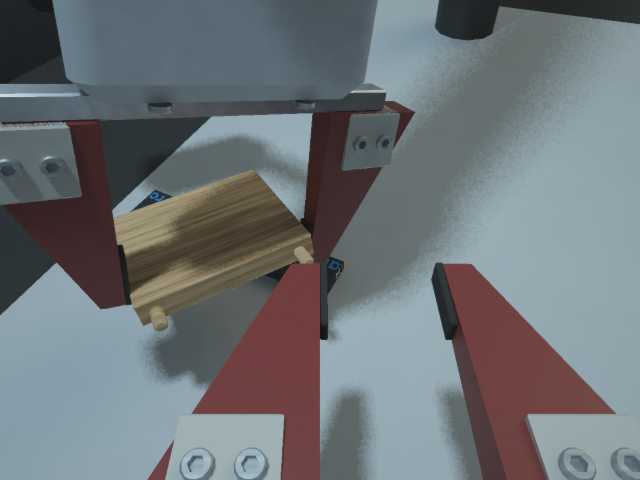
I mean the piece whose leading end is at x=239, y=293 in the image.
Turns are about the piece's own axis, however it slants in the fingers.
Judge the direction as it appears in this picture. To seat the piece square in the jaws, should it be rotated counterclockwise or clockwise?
Clockwise
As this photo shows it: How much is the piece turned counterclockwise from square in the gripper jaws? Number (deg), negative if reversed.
15
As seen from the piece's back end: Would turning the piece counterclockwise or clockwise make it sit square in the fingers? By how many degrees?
15° counterclockwise
